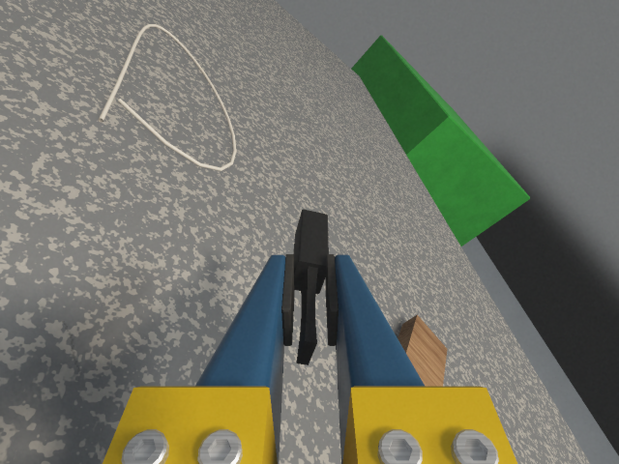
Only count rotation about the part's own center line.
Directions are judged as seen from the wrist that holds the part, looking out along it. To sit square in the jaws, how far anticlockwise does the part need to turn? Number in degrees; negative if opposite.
14
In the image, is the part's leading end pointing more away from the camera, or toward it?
away
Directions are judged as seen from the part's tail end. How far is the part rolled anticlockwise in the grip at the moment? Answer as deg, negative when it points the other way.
-14
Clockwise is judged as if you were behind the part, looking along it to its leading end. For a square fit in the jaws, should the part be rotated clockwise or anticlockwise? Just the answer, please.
anticlockwise
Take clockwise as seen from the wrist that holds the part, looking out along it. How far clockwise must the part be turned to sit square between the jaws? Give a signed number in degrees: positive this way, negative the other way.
-14
